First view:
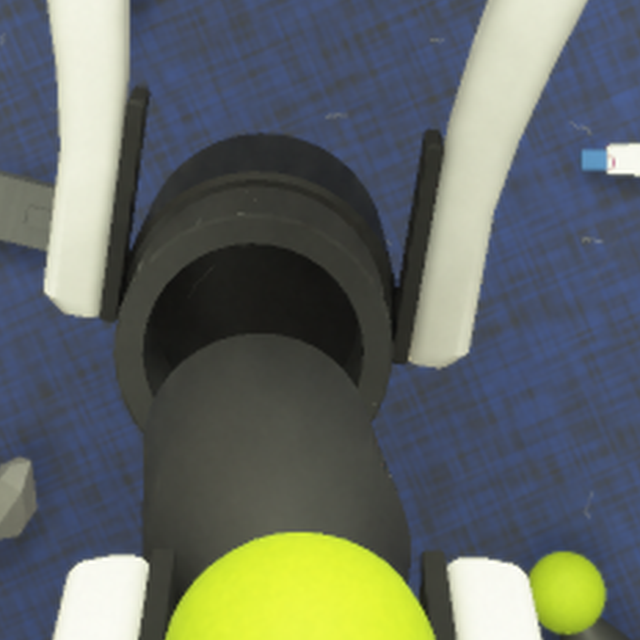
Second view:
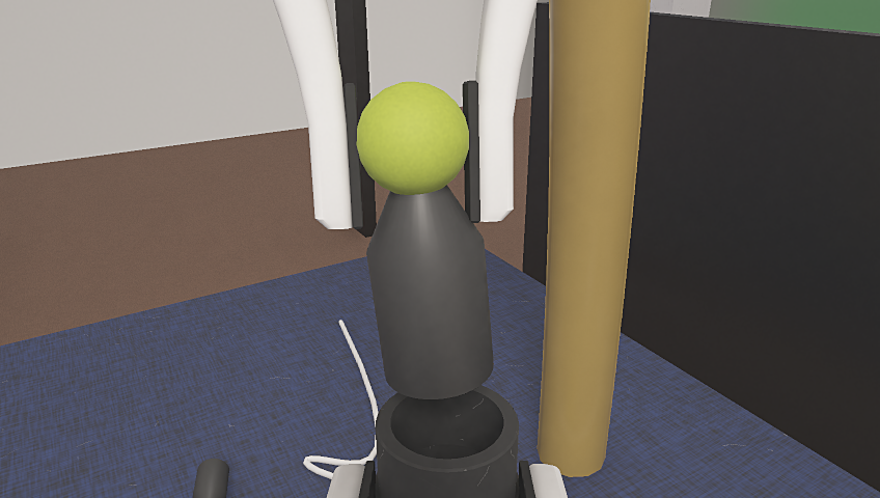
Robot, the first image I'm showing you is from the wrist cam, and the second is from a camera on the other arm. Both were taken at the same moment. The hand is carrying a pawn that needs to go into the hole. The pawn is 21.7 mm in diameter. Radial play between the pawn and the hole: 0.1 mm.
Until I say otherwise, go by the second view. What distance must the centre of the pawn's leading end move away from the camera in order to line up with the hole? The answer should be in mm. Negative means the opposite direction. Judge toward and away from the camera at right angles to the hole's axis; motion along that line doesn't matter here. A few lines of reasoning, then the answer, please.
The second view: leading end at [439, 369], hole at [447, 419]
The first view: leading end at [256, 442], hole at [253, 352]
Let g be the gap along the axis, d the offset away from the second view's camera, and s the offset to the right in the second view
s ≈ -1.5 mm
In the second view it looks 9.7 mm out along the axis: 0.79 g + 0.62 d = 9.7
In the first view it looks 8.4 mm out along the axis: 0.26 g + 0.97 d - 0.03 s = 8.4
Solving: g = 7.0 mm, d = 6.7 mm
Answer: -6.7
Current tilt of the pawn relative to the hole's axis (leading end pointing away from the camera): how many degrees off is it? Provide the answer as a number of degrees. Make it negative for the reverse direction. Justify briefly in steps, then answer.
If it were straight, the pawn would be seen about 56° from end-on
It's seen about 58° from end-on
Its tail end leans 58 - 56 = 2° further from the camera, so its leading end points nearer to the camera
Answer: -2
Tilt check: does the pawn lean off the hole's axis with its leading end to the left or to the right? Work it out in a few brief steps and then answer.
Leading end at [439, 369]
50 mm back along its center line: [410, 119]
If it were straight, that would be at [438, 119]
The difference has a component of 27.6 px to the left
At about 5.9 px/mm, that's 27.6 / 5.9 = 4.7 mm
Its tail end leans asin(4.7 / 50) = 5° that way, so its leading end points to the right
Answer: Right
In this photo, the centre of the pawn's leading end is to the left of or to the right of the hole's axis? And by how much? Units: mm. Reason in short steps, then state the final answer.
Leading end at [439, 369], hole at [447, 419]
Gap along the axis ≈ 7.1 mm
Pushed straight in, it lands at [439, 398]
Its miss has a component of 7.5 px to the left
Scale that way ≈ 5.03 px/mm
Offset = 7.5 / 5.03 = 1.5 mm
Answer: Left, 1.5 mm
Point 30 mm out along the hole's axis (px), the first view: [243, 448]
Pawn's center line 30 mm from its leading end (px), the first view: [281, 576]
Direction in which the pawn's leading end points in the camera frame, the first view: [-0.09, -0.12, 0.99]
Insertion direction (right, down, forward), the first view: [0.00, -0.08, 1.00]
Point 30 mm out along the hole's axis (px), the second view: [447, 281]
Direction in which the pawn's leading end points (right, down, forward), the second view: [0.09, 0.92, 0.38]
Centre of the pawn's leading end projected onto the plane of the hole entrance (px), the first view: [258, 419]
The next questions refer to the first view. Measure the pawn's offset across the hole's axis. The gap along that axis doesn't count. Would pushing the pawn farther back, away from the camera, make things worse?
Yes
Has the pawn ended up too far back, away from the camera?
Yes
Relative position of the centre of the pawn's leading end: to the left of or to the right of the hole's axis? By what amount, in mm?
Right, 1.2 mm
